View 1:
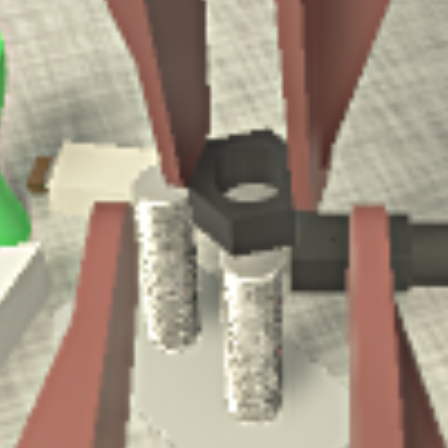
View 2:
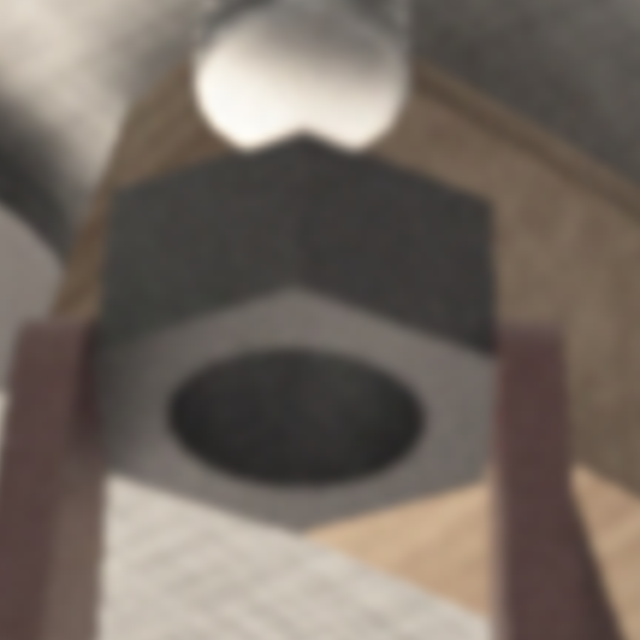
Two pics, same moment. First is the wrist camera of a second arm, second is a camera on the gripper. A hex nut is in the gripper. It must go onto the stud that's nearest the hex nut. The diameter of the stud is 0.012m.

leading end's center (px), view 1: (253, 211)
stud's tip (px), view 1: (252, 256)
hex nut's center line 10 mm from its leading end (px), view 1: (250, 173)
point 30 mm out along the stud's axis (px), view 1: (251, 138)
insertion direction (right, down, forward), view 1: [-0.03, 0.73, 0.69]
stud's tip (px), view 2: (301, 88)
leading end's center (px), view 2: (303, 257)
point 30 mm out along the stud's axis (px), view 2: (296, 541)
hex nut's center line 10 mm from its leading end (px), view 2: (296, 417)
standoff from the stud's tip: 12 mm
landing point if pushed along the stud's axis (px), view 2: (305, 88)
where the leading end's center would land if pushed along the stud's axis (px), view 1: (253, 256)
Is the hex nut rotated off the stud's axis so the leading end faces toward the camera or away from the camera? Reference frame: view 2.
toward
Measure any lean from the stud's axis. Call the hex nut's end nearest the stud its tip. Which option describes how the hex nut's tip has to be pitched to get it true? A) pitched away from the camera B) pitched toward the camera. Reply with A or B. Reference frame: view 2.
A
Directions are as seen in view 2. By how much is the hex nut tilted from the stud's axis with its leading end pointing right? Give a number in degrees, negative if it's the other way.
1
